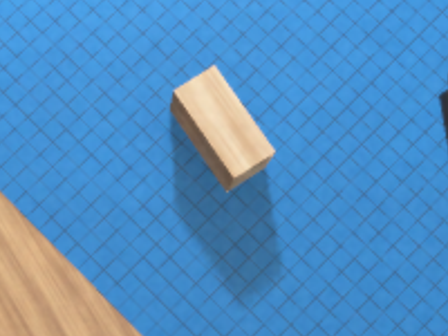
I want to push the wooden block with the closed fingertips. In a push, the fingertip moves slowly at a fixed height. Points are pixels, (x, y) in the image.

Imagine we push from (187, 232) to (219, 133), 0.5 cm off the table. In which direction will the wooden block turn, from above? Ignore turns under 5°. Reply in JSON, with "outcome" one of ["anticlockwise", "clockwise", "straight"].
{"outcome": "anticlockwise"}
